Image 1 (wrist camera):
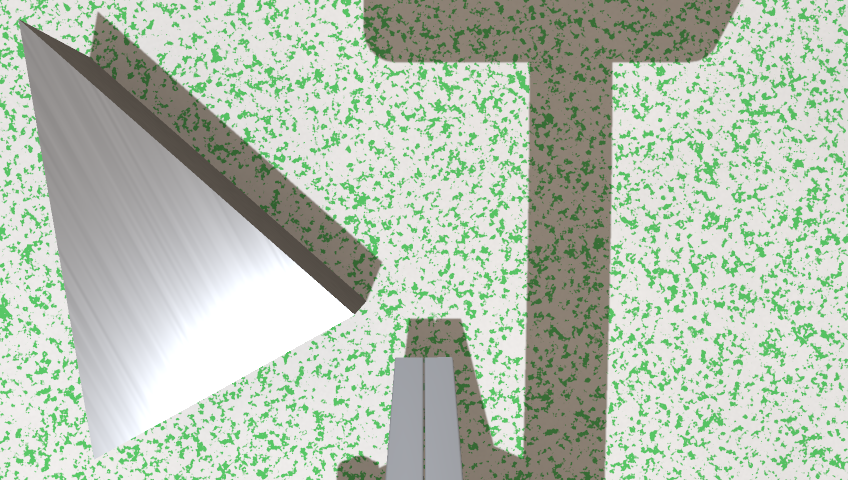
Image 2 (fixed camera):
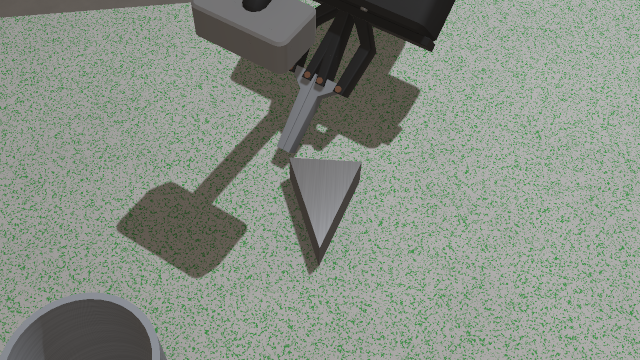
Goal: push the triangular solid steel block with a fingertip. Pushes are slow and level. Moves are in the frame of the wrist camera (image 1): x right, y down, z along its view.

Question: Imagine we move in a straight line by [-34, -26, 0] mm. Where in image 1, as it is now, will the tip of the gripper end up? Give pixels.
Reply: [244, 237]

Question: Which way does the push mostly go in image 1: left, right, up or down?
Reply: left

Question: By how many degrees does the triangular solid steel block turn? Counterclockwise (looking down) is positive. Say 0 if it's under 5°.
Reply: 29
